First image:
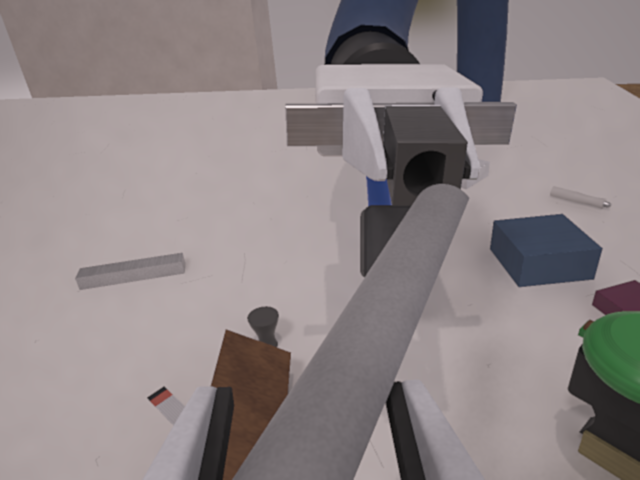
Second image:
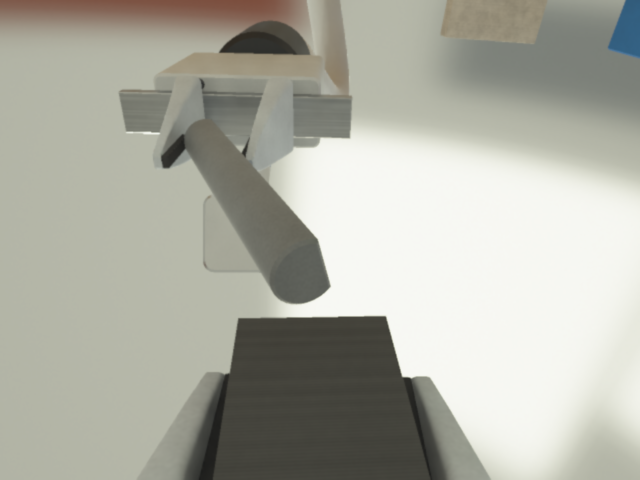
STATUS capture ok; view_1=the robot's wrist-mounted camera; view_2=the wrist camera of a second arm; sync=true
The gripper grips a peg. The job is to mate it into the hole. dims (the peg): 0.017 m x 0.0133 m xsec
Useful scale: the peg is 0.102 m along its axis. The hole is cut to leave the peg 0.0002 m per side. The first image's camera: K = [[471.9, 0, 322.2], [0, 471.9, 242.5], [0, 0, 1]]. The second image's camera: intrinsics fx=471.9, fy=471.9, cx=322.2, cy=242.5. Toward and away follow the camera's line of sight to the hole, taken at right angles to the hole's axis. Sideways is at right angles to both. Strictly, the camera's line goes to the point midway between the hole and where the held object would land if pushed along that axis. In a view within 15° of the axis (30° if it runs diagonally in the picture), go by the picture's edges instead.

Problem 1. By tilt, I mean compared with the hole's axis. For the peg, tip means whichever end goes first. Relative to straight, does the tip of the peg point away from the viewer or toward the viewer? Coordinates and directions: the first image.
away

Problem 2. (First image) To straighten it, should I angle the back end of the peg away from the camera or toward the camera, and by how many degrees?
Away from the camera, 10 degrees

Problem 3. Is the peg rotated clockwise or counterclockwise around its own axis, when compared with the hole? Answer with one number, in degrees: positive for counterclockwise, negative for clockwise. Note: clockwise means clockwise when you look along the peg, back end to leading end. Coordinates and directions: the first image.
-15

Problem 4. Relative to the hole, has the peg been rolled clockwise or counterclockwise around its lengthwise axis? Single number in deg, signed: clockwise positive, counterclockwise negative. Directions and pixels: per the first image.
15

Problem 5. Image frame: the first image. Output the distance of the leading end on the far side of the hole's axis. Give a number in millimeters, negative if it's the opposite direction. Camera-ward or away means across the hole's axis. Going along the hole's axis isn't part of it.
0.0

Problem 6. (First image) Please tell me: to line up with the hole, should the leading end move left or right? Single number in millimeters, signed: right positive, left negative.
0.1

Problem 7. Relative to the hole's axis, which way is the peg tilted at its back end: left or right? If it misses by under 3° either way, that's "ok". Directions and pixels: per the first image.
Left
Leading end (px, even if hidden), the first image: (444, 211)
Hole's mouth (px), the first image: (428, 175)
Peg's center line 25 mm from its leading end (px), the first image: (423, 251)
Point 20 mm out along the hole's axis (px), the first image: (439, 199)
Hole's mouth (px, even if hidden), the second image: (312, 369)
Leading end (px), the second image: (307, 274)
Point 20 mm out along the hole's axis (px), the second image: (308, 297)
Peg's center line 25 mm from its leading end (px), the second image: (270, 225)
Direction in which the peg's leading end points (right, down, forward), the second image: [0.41, 0.46, -0.78]
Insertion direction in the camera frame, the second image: [0.05, 0.50, -0.86]
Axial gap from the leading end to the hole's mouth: 28.4 mm
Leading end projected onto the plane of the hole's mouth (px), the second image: (311, 369)
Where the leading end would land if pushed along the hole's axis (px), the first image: (428, 175)
